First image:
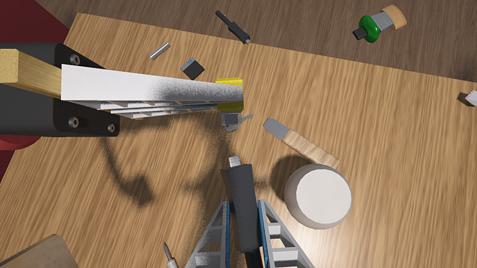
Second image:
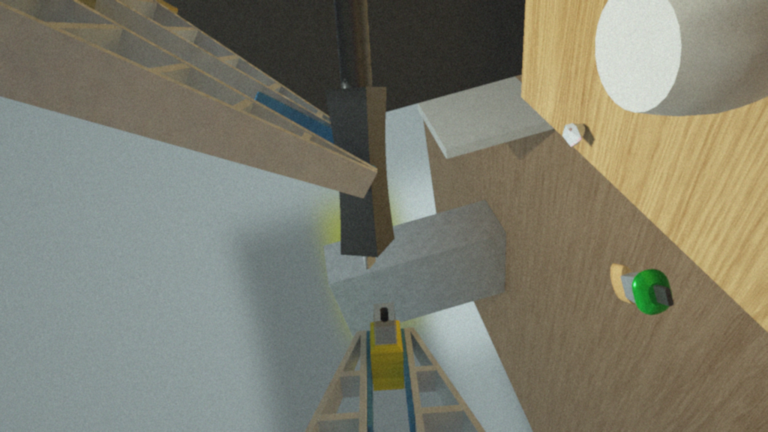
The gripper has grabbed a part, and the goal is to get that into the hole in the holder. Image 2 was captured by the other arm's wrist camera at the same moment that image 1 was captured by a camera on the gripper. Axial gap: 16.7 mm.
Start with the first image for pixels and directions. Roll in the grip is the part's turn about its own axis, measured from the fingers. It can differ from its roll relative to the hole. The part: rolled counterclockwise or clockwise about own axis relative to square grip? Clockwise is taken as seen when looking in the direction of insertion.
clockwise

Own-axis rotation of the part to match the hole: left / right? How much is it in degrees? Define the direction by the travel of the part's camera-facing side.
left, 21°

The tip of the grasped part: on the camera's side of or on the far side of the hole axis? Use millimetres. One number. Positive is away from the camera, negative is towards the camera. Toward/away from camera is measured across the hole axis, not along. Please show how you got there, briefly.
The first image: tip at [233, 156], hole at [231, 124]
The second image: tip at [370, 264], hole at [384, 314]
Let g be the gap along the axis, d the offset away from the first image's camera, and s the offset to the right in the first image
s ≈ 0.0 mm
In the first image it looks 16.4 mm out along the axis: 1.0 g + 0.09 d = 16.4
In the second image it looks -3.0 mm across the axis (right is positive): 1.0 d + 0.03 s = -3.0
Solving: g = 16.7 mm, d = -3.0 mm
Final answer: -3.0

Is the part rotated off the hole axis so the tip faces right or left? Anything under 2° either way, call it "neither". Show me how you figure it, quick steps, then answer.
Tip at [233, 156]
50 mm back along its center line: [252, 254]
If it were straight, that would be at [239, 255]
The difference has a component of 13.5 px right
At about 1.99 px/mm, that's 13.5 / 1.99 = 6.8 mm
Its rear end leans asin(6.8 / 50) = 8° that way, so its tip points left
Final answer: left
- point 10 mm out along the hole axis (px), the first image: [232, 143]
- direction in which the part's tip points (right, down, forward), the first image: [-0.19, -0.98, 0.05]
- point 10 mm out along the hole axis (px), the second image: [382, 285]
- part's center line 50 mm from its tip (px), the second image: [355, 69]
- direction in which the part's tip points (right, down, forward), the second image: [0.06, 0.96, 0.29]
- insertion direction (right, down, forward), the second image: [0.05, 0.91, 0.41]
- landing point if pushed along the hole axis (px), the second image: [373, 314]
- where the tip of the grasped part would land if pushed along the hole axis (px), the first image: [231, 123]
